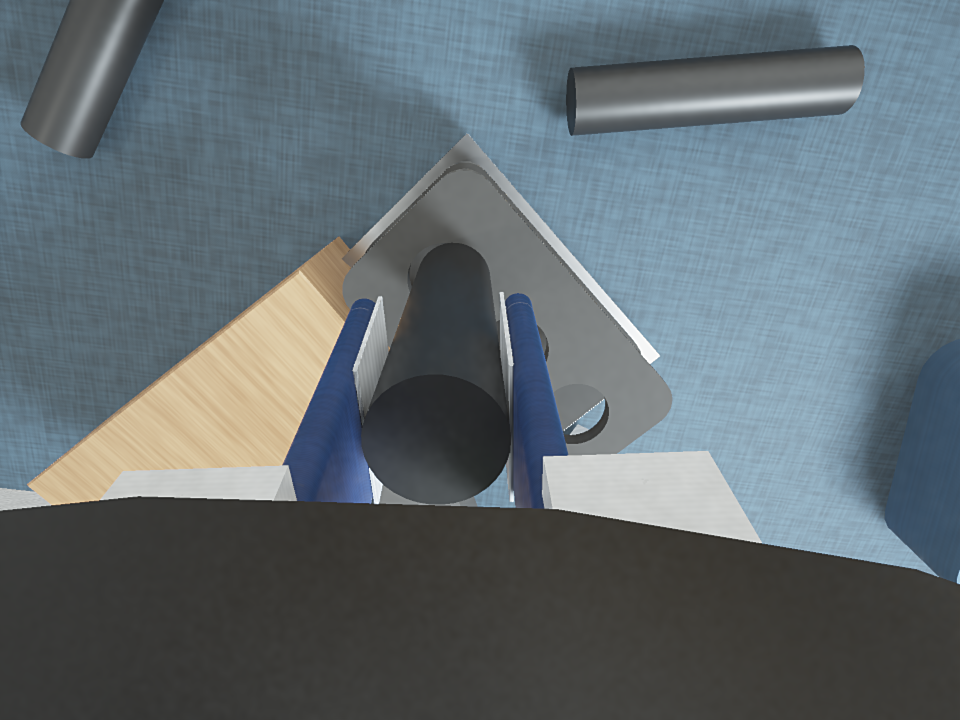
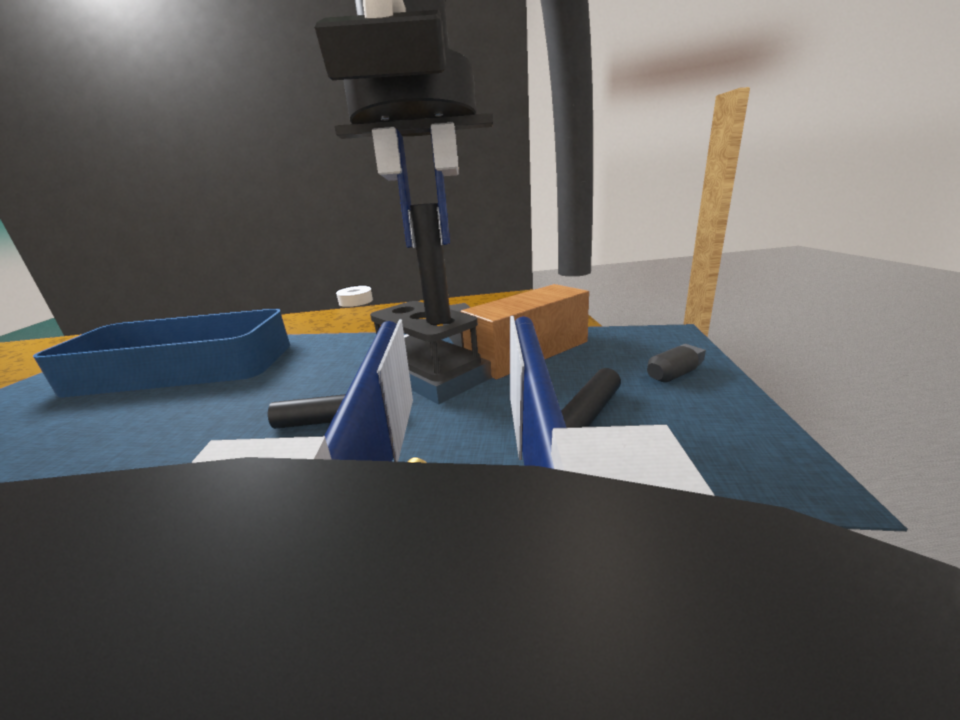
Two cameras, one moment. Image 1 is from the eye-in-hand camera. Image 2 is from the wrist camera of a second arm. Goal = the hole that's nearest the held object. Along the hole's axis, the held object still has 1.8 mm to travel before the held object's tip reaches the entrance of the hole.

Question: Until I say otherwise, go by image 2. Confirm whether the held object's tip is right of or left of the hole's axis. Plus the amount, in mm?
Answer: 2.6 mm left

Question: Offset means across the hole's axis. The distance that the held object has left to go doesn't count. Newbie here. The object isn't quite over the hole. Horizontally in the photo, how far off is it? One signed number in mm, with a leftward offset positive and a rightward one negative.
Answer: +2.6 mm
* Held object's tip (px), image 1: (453, 279)
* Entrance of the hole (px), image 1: (444, 280)
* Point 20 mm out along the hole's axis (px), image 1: (441, 301)
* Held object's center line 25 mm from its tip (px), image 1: (450, 306)
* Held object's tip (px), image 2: (438, 319)
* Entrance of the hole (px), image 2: (442, 321)
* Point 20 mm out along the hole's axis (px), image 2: (439, 296)
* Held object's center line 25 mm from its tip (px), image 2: (434, 288)
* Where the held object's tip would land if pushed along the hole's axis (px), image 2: (438, 322)
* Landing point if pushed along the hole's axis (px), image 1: (454, 277)

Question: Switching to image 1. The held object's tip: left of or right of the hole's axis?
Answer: Right

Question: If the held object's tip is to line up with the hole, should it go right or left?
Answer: Left
